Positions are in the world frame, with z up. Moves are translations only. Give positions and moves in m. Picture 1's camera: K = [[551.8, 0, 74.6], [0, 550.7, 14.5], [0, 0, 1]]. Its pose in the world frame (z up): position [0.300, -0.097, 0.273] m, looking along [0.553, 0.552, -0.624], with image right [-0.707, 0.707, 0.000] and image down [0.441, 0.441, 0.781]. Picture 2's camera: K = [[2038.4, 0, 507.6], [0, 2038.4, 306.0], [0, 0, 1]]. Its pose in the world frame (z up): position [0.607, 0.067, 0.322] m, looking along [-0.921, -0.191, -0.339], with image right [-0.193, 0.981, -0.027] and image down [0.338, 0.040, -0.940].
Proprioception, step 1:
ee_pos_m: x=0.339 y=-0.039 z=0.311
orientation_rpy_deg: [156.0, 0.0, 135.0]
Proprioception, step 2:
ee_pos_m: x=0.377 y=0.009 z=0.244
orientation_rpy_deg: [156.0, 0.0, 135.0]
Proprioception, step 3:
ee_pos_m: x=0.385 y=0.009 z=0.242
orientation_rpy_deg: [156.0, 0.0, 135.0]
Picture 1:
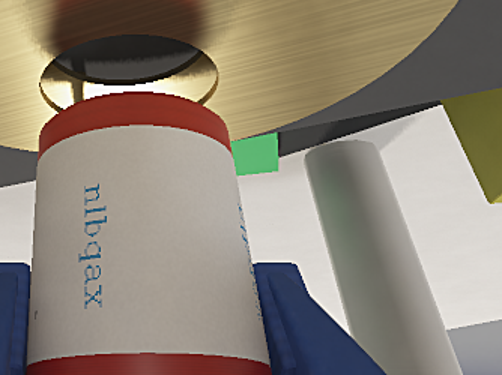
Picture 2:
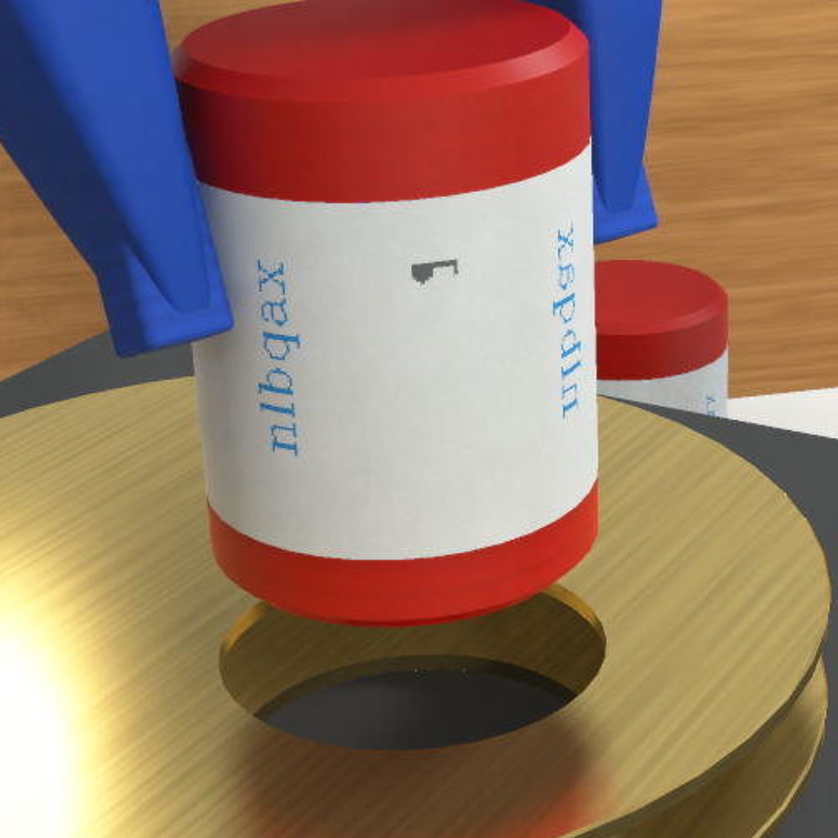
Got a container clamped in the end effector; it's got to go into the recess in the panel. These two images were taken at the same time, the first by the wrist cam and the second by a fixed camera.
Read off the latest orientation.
[156.0, 0.0, 135.0]

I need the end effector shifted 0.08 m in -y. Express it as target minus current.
x=0.000 y=-0.080 z=0.000

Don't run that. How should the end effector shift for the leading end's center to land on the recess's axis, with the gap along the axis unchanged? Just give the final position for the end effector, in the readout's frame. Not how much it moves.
x=0.385 y=0.009 z=0.242
